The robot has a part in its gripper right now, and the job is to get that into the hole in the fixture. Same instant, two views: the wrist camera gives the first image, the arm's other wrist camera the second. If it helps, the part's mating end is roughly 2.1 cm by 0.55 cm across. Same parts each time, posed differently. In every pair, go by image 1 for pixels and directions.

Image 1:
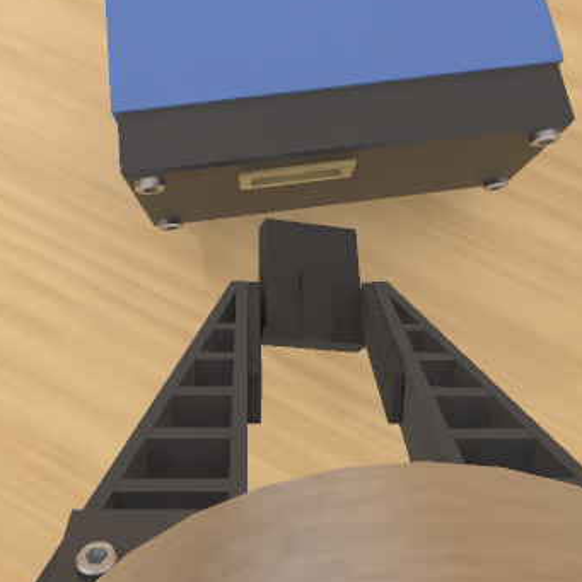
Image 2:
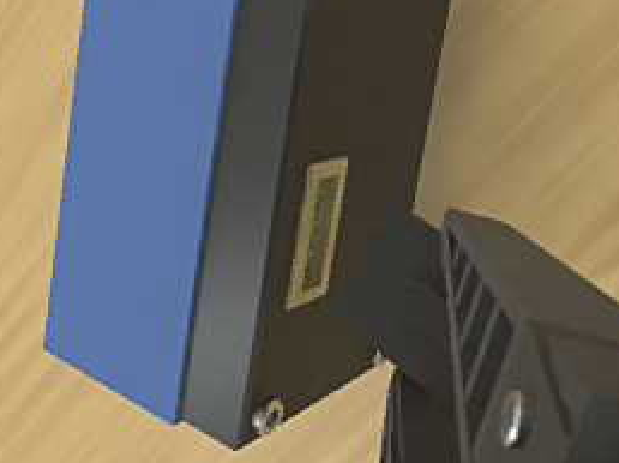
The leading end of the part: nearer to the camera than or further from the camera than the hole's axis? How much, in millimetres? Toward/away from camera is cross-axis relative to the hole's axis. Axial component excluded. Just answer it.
3 mm nearer
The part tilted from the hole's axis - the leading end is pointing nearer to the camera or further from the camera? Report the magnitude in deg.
12 degrees further
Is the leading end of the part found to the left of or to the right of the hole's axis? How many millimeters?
1 mm right
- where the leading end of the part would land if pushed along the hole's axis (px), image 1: (299, 172)
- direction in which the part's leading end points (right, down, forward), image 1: [0.00, -0.83, 0.55]

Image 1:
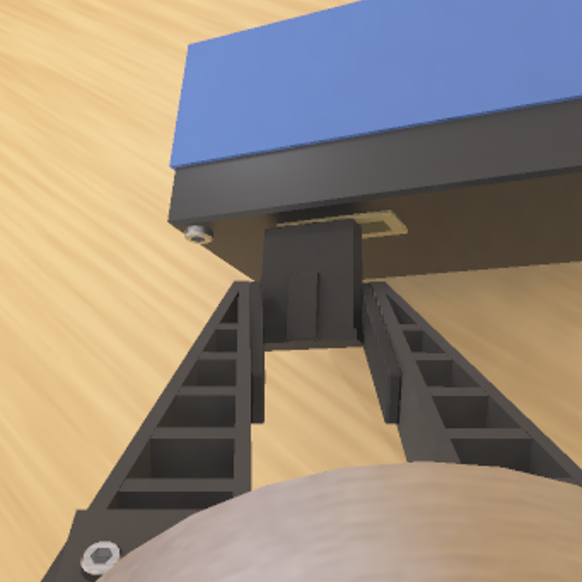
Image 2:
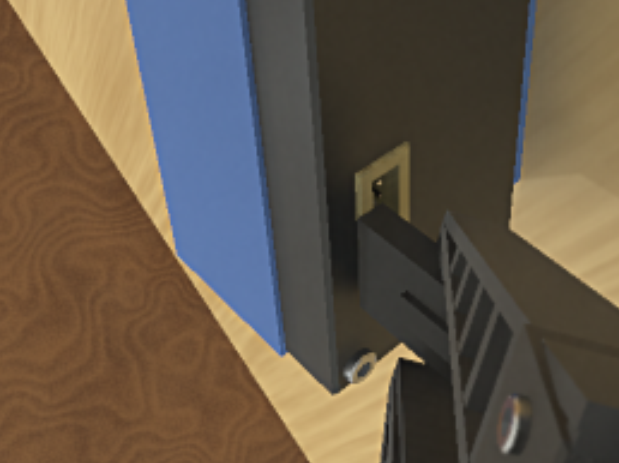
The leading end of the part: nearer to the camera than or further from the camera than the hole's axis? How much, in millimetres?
2 mm nearer
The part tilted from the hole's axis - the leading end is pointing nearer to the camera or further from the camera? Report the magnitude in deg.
1 degree further
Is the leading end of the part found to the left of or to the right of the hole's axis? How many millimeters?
6 mm left
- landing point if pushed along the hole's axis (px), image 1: (312, 226)
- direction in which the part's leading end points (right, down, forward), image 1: [0.07, -0.85, 0.53]

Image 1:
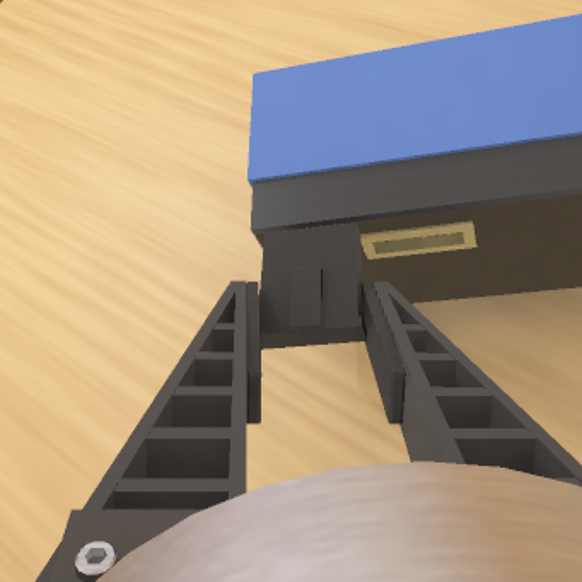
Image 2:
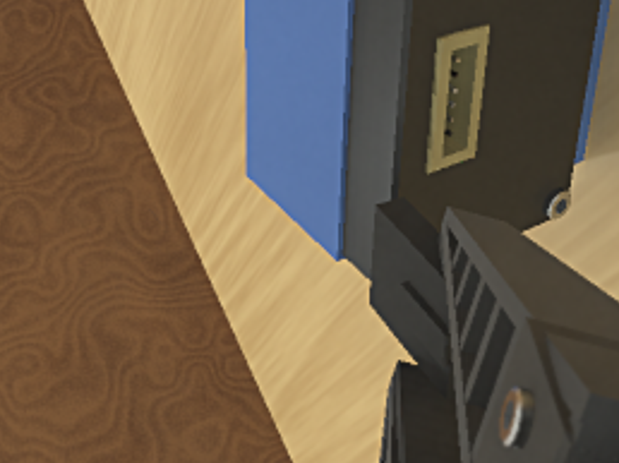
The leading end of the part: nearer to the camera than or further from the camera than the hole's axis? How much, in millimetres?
15 mm nearer
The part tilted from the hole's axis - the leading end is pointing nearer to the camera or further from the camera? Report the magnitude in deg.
7 degrees further
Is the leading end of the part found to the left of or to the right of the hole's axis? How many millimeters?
24 mm left
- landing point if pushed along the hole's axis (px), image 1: (312, 215)
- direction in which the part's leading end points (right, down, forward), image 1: [0.07, -0.69, 0.72]
